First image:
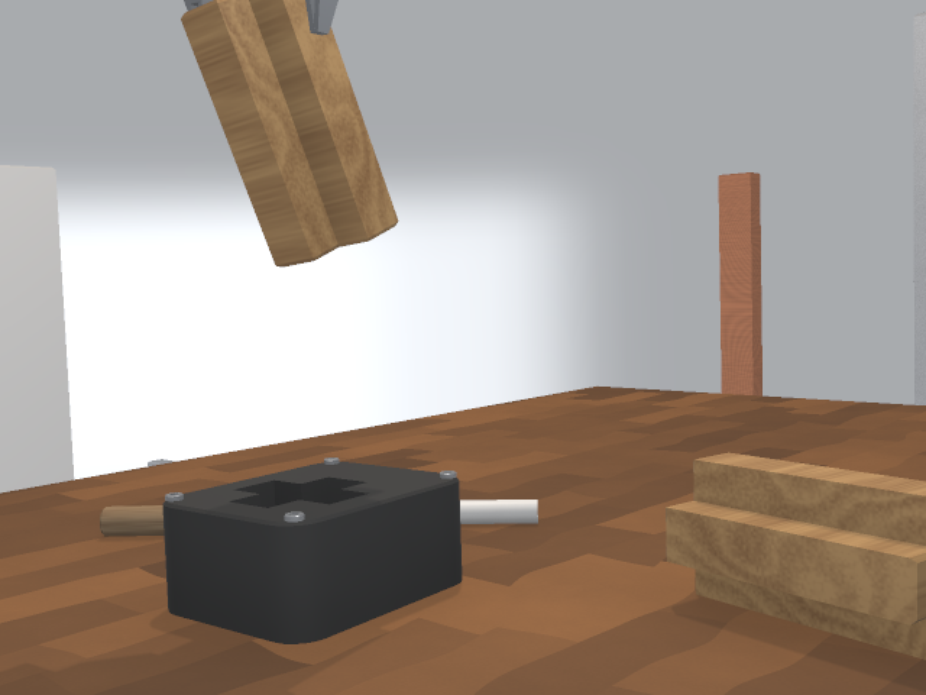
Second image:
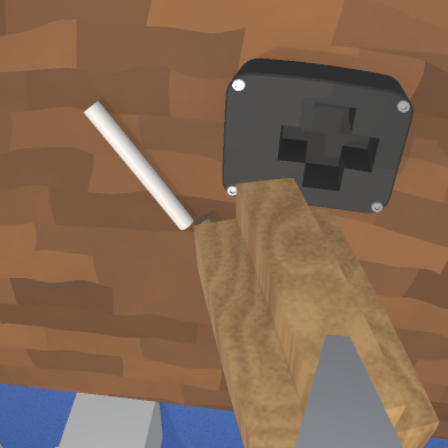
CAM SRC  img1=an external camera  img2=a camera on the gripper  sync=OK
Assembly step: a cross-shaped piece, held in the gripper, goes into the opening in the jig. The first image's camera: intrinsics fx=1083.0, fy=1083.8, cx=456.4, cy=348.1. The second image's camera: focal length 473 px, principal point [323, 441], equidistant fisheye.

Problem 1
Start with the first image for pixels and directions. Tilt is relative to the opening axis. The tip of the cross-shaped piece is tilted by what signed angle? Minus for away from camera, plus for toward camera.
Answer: -10°
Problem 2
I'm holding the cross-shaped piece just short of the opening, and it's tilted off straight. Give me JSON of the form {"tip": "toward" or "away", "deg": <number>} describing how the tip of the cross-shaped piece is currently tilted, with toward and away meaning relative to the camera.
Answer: {"tip": "away", "deg": 10}
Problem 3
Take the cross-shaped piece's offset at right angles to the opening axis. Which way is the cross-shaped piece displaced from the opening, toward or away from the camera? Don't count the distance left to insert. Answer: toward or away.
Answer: away
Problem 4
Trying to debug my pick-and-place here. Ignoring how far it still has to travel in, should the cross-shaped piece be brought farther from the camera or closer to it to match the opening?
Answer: Closer
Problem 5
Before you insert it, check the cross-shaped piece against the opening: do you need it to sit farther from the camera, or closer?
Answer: Closer
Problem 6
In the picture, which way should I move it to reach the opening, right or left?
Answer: left
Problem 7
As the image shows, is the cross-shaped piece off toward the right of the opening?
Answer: Yes
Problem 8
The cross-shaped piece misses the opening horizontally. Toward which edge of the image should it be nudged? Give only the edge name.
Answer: left
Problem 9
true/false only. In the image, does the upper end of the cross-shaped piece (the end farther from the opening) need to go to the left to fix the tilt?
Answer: false
